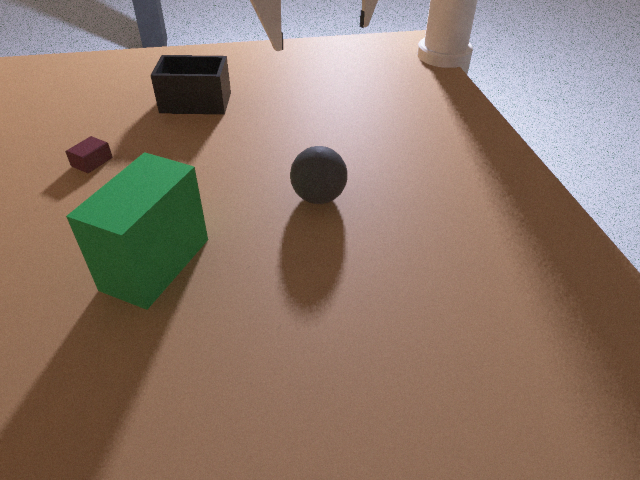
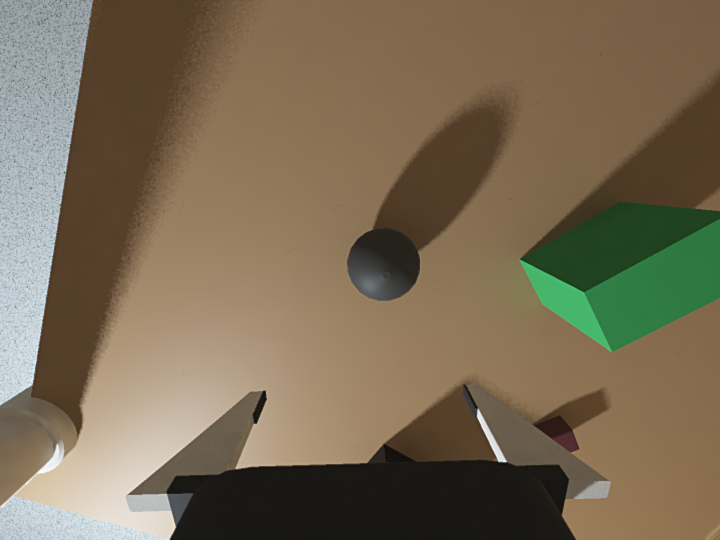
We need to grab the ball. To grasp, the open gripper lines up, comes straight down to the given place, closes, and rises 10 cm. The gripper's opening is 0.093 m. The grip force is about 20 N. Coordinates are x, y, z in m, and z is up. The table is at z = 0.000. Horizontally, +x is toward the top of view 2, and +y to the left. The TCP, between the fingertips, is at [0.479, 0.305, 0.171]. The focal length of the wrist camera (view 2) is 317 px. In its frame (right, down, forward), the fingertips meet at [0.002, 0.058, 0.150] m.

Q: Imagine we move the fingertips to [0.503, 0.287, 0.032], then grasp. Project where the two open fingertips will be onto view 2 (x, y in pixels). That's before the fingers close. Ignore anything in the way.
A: [329, 266] and [435, 263]

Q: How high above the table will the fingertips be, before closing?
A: 0.032 m

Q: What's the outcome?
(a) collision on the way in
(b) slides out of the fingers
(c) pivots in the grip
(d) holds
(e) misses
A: d
